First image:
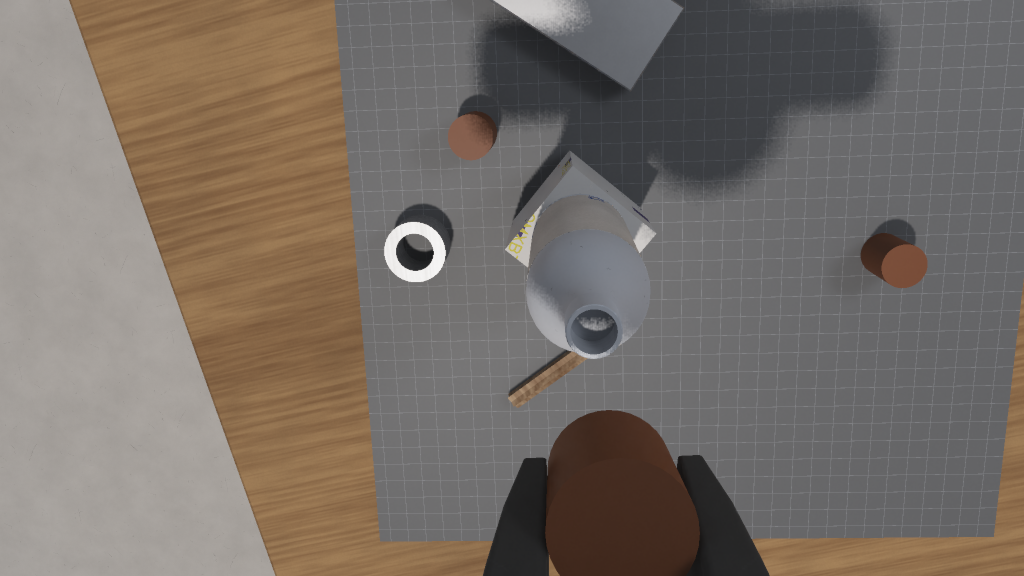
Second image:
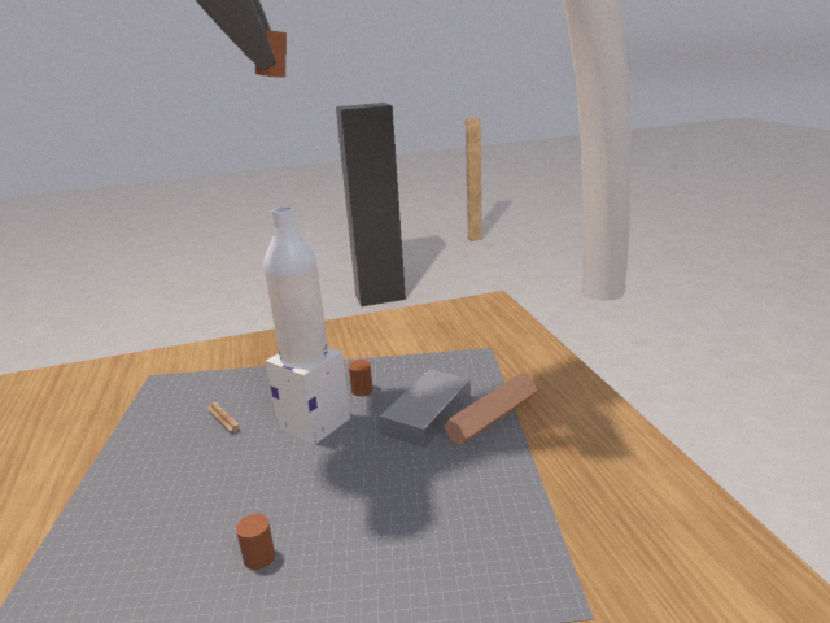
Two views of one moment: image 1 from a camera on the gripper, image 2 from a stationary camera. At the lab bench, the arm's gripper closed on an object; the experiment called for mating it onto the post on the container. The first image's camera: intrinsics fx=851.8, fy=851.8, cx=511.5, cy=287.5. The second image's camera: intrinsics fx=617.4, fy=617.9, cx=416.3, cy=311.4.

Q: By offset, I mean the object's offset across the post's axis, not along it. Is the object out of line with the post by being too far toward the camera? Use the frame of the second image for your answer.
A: No
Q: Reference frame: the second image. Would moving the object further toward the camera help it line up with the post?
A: Yes
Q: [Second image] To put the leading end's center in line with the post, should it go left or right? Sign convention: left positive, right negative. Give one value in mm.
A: 5.3
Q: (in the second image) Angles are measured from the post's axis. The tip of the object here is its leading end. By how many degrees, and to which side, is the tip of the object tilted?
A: 9.3° to the left
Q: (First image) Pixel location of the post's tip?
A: (594, 332)
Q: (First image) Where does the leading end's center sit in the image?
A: (609, 470)
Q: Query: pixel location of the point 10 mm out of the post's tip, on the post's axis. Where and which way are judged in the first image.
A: (595, 343)
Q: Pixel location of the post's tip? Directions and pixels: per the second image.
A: (282, 209)
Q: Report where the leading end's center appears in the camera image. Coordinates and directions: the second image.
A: (270, 75)
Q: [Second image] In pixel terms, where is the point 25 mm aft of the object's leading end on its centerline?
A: (270, 34)
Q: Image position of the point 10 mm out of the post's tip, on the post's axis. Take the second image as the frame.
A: (280, 195)
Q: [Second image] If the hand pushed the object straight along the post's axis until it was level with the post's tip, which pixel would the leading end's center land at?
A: (289, 208)
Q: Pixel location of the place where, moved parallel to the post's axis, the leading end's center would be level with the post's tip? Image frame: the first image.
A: (587, 313)
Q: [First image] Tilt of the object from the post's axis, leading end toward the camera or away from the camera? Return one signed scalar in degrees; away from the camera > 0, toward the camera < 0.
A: 9.3
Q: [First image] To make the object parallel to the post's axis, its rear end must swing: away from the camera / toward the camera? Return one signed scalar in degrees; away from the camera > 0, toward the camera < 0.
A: 9.3
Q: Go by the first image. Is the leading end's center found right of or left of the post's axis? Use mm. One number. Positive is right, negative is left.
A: -1.0
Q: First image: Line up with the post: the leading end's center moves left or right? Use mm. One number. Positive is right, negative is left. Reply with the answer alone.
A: 1.0
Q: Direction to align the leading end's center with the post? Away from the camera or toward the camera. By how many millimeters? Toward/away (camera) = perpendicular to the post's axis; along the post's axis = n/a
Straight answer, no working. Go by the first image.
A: away, 5.3 mm
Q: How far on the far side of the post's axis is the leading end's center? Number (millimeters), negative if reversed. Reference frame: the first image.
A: -5.3
